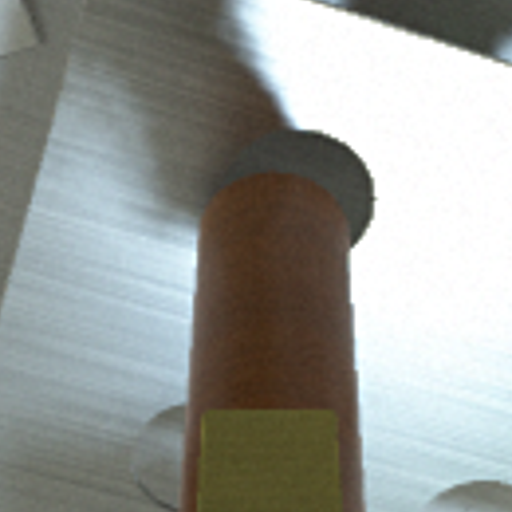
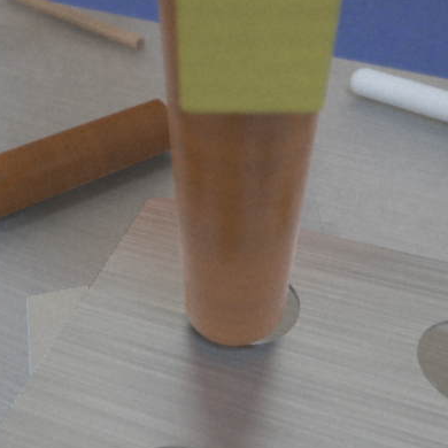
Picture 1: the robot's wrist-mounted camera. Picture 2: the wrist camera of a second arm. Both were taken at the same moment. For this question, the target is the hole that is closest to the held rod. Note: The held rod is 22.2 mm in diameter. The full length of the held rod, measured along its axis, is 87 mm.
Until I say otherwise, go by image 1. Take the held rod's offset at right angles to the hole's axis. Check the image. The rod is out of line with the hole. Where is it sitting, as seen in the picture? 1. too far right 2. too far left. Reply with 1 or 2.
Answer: 2
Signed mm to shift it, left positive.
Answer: -3.9 mm
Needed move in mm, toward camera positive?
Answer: 3.4 mm
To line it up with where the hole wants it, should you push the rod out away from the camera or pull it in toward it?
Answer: Pull in
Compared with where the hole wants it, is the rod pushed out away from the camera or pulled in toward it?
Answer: Pushed out
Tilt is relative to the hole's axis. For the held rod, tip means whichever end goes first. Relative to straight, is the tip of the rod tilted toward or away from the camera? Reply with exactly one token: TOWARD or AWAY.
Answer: TOWARD
